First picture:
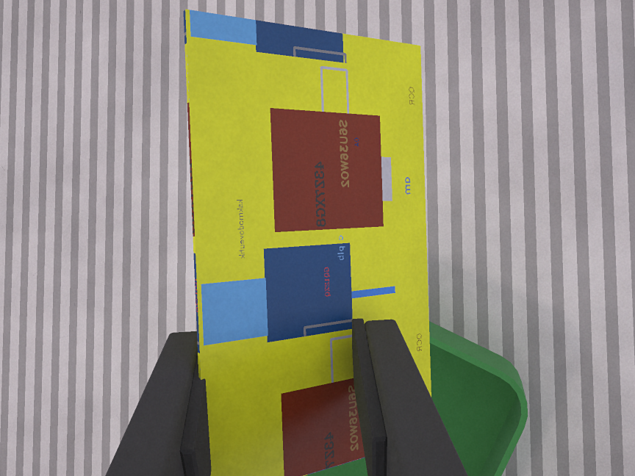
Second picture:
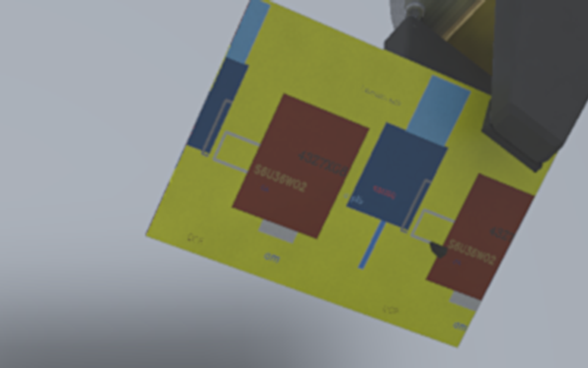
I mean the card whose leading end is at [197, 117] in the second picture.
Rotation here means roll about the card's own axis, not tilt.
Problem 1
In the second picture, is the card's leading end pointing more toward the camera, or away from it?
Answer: toward
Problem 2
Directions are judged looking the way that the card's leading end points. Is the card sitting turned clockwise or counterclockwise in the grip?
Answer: clockwise
